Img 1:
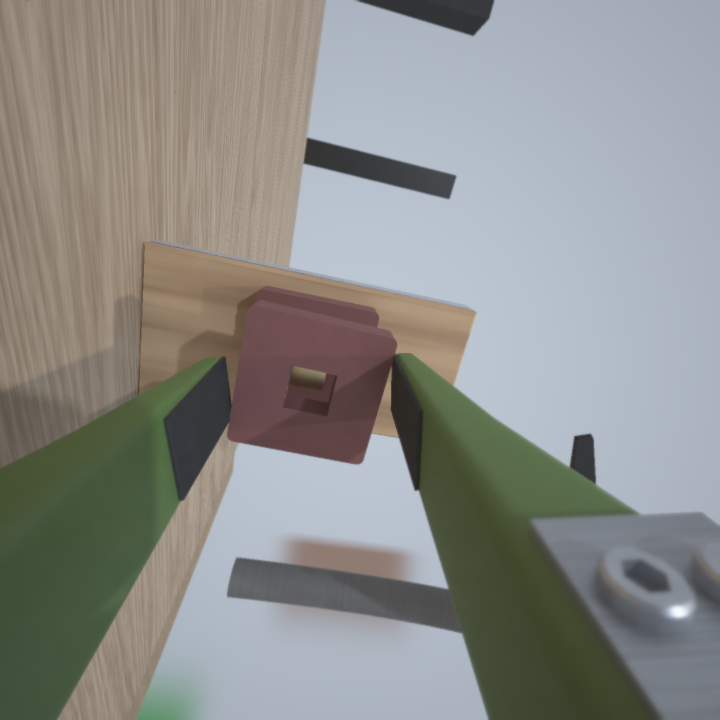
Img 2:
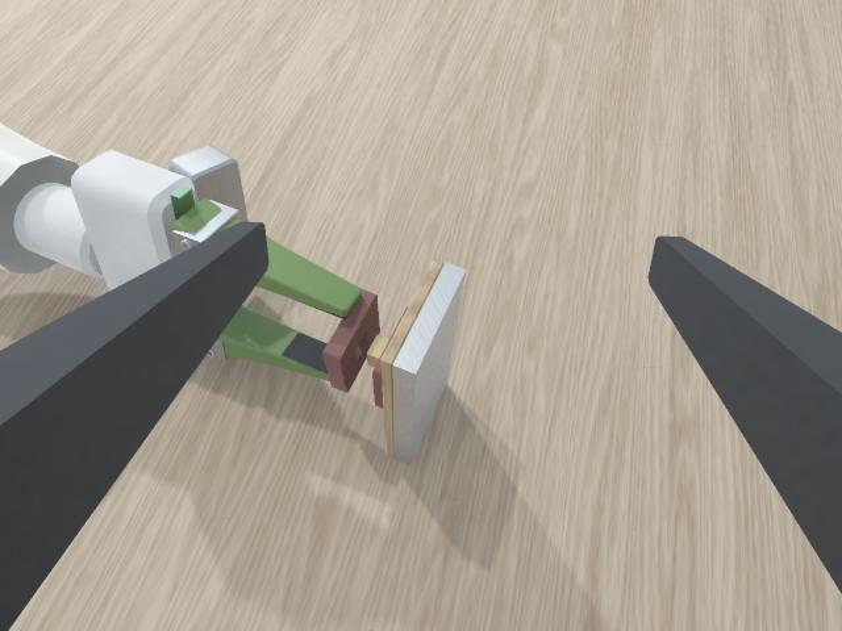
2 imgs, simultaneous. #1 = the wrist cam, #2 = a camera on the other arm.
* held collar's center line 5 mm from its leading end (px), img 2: [353, 341]
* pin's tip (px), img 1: [306, 369]
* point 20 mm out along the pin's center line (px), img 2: [336, 335]
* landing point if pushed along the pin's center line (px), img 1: [313, 373]
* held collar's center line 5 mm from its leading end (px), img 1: [310, 385]
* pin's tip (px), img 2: [372, 349]
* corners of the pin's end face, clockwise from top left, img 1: [290, 347], [329, 355], [322, 390], [284, 384]
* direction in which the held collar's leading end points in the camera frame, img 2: [0.92, 0.35, -0.18]
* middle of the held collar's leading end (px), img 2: [362, 345]
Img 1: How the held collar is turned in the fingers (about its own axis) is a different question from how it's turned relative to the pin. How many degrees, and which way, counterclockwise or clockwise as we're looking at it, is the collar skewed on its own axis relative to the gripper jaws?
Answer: 15 degrees clockwise
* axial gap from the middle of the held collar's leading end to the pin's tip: 5.3 mm
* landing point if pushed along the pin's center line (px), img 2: [371, 349]
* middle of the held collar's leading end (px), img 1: [311, 379]
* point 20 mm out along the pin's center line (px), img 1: [300, 396]
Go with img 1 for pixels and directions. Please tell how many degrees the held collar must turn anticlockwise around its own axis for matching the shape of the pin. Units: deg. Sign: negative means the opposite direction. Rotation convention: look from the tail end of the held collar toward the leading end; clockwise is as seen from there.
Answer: 2
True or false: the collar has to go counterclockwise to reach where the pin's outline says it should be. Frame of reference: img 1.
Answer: True.
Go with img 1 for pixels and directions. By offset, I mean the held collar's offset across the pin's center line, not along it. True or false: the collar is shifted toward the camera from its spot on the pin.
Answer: False
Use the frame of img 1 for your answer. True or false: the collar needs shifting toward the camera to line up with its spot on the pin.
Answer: True
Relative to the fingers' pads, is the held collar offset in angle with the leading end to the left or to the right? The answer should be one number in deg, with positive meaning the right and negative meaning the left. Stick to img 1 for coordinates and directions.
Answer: 0
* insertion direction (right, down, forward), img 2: [0.92, 0.35, -0.18]
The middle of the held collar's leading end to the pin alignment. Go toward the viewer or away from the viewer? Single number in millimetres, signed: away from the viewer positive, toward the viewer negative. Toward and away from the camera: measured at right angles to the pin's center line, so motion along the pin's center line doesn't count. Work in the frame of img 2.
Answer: 2.2
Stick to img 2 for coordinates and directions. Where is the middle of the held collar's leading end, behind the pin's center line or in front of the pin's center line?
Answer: in front
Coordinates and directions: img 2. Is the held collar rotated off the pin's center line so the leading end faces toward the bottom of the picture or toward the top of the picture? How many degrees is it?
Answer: 0°
